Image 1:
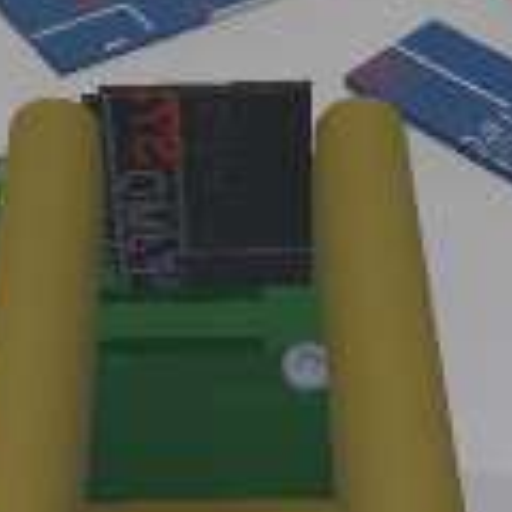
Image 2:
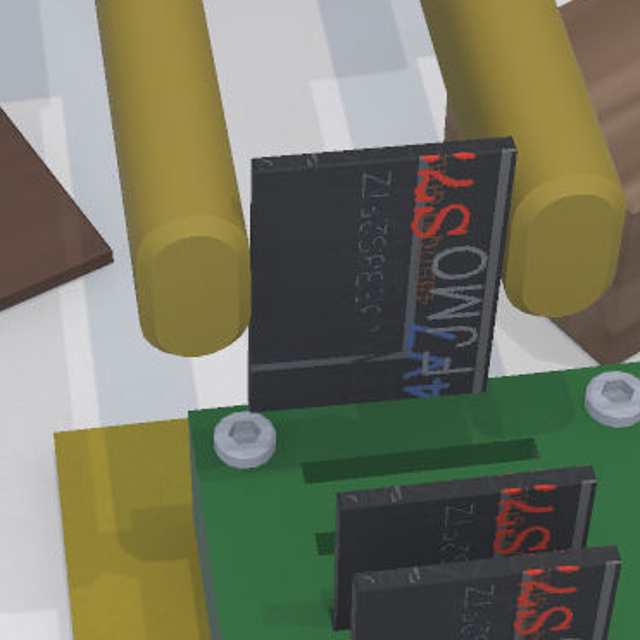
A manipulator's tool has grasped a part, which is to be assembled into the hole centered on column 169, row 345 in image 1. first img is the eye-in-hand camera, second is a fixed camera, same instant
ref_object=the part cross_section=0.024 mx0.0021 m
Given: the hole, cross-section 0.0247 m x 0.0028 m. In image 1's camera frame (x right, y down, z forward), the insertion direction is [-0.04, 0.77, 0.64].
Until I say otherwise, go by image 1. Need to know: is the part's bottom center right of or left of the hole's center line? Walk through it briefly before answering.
Bottom at [214, 282], hole at [169, 345]
Gap along the axis ≈ 11.3 mm
Pushed straight in, it lands at [215, 345]
Its miss has a component of 46.0 px right
Scale that way ≈ 7.72 px/mm
Offset = 46.0 / 7.72 = 6.0 mm
Answer: Right

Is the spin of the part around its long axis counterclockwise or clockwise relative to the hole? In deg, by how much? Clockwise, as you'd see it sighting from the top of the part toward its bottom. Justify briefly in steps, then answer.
Across its bottom, its midline runs from [118, 286] to [310, 279]
Matched to the hole, that would run from [118, 286] to [310, 279]
So it's rolled about 0°
Answer: 0°

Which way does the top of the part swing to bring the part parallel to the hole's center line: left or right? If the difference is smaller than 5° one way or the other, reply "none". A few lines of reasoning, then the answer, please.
Bottom at [214, 282]
30 mm back along its center line: [205, 101]
If it were straight, that would be at [213, 92]
The difference has a component of 8.8 px left
At about 8.85 px/mm, that's 8.8 / 8.85 = 1.0 mm
Its top leans asin(1.0 / 30) = 2° that way, so its bottom points right
Answer: none

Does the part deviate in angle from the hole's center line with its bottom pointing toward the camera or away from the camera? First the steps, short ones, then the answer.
If it were straight, the part would be seen about 46° from end-on
It's seen about 43° from end-on
Its top leans 46 - 43 = 3° toward the camera, so its bottom points away from the camera
Answer: Away

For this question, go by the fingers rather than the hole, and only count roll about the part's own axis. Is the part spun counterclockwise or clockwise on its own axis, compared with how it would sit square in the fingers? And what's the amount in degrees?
0°
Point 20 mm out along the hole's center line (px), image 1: [165, 231]
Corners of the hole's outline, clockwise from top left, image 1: [73, 338], [263, 336], [264, 352], [72, 354]
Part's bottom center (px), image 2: [366, 396]
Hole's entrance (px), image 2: [420, 460]
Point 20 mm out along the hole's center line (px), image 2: [429, 333]
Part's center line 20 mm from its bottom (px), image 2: [377, 250]
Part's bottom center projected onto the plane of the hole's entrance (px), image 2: [363, 466]
